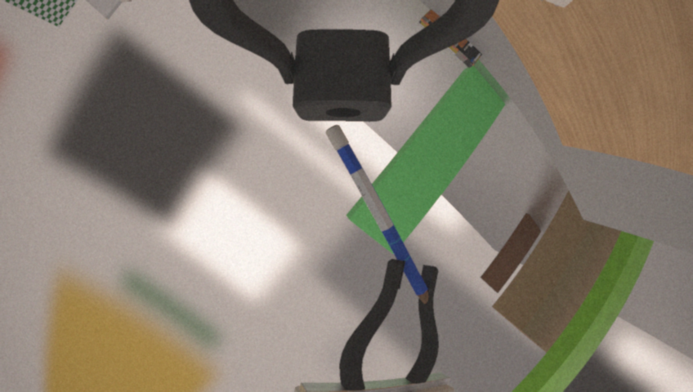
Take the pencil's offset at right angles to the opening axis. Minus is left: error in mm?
-6 mm
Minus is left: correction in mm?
6 mm
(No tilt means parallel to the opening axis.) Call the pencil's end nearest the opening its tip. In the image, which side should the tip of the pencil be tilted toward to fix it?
Right
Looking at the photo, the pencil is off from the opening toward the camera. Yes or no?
No
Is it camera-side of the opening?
No.
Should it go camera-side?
Yes.
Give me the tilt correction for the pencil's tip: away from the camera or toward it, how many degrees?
Away from the camera, 2°
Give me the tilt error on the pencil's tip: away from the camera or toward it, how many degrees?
Toward the camera, 2°
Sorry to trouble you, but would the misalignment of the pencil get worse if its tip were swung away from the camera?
No
